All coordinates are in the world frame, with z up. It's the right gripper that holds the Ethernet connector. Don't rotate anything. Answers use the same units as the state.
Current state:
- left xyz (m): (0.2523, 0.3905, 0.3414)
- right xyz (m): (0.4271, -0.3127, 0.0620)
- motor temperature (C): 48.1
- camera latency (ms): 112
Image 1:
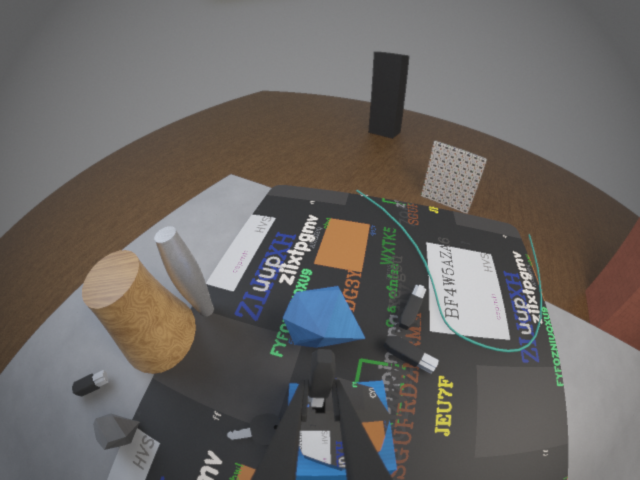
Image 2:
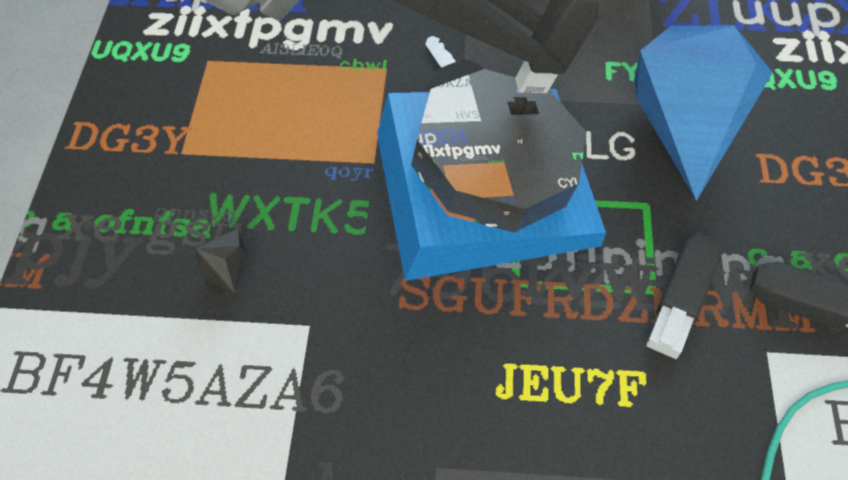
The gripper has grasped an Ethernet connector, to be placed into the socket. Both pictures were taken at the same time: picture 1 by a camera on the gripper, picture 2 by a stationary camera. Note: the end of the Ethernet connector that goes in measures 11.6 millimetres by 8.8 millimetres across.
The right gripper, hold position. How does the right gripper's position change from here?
(0.0000, 0.0000, 0.0000)
